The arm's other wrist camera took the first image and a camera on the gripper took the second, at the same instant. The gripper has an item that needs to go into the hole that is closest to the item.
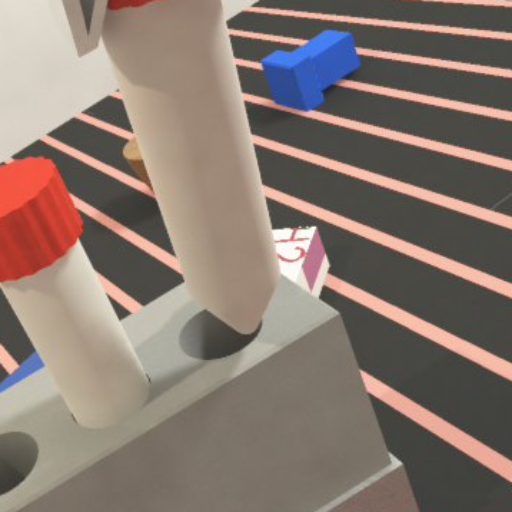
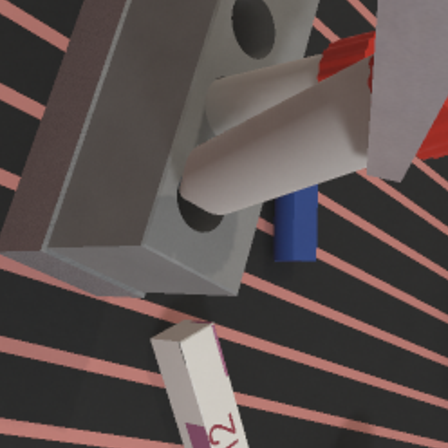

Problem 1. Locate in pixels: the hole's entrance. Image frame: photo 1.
(219, 330)

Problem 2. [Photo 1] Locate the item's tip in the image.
(246, 325)

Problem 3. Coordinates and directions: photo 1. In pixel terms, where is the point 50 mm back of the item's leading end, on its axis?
(201, 165)

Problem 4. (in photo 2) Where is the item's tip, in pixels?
(187, 191)

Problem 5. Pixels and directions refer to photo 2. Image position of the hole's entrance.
(202, 198)

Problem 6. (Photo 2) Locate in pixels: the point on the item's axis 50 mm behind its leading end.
(284, 149)

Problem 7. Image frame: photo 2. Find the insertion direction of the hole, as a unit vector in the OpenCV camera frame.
[-0.75, -0.05, 0.66]

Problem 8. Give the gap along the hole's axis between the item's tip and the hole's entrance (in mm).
5.6 mm

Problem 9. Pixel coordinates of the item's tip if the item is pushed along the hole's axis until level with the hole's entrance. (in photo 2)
(174, 192)

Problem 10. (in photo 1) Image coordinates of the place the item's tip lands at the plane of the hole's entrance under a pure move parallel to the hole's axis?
(254, 343)

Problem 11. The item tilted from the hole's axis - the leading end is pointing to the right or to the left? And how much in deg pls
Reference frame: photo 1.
left, 4 degrees

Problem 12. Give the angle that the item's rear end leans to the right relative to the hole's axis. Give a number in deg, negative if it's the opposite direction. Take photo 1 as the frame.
4

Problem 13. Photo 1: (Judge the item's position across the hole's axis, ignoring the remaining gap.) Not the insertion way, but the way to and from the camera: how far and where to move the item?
9.5 mm farther from the camera

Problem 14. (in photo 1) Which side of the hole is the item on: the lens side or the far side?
the lens side

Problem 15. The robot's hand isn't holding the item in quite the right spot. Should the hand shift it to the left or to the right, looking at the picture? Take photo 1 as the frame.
It should shift it to the left.

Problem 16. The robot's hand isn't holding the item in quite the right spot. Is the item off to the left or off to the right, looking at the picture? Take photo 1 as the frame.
It's off to the right.

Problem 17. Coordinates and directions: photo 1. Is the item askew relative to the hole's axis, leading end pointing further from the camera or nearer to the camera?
further

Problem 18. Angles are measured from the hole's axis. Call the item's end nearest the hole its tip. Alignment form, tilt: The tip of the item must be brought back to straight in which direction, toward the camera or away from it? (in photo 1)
The tip must be brought back 15° toward the camera.

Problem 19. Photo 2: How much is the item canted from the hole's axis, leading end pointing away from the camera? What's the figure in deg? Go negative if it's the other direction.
13

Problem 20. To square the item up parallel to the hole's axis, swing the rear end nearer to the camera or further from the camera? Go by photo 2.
further

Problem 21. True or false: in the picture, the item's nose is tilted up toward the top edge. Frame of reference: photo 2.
False

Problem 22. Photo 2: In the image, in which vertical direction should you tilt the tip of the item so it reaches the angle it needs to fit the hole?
Up
